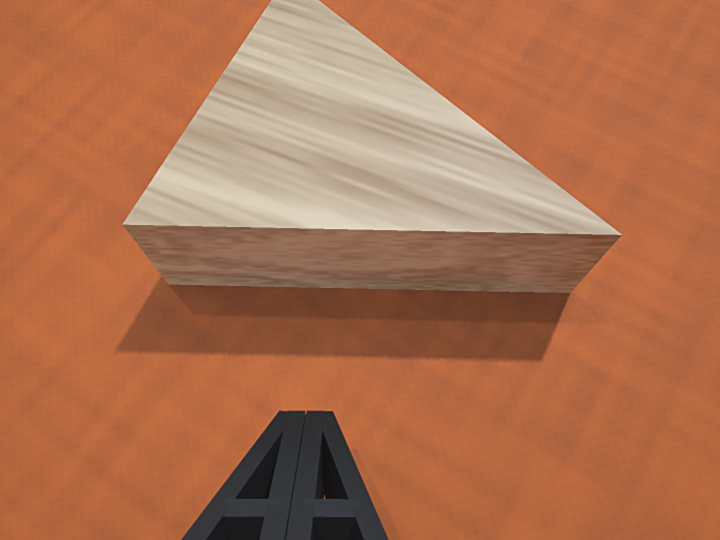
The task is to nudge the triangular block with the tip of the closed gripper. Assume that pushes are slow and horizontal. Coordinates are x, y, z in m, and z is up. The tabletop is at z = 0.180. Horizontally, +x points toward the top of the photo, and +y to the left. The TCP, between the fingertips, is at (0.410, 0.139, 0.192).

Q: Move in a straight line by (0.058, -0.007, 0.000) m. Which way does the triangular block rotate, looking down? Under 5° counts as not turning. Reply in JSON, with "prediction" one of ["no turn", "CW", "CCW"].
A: {"prediction": "no turn"}
